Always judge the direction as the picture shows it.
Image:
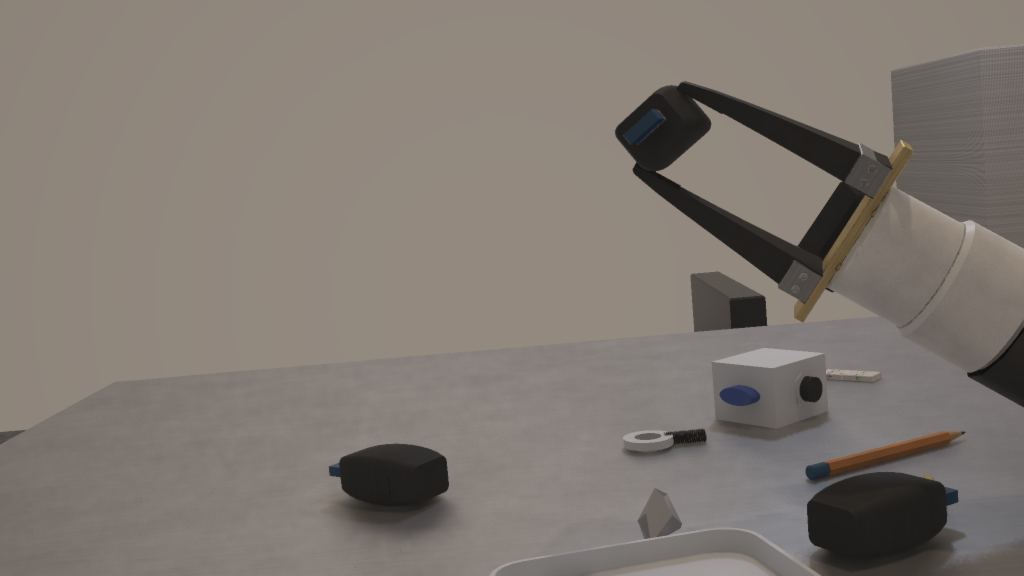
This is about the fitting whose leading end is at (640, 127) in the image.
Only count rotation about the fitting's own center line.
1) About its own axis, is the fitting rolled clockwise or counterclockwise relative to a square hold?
clockwise
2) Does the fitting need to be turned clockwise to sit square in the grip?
no
